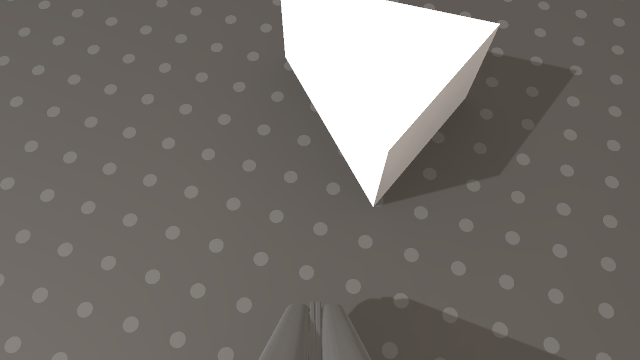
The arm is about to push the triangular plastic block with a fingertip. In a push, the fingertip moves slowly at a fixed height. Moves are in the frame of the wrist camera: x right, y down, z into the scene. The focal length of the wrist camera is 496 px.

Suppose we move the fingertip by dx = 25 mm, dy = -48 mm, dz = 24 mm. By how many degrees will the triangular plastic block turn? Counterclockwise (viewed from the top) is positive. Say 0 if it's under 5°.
34

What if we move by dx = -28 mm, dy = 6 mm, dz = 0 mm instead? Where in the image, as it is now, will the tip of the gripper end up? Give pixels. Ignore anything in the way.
(173, 353)

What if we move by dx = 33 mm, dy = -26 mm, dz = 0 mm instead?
(487, 190)
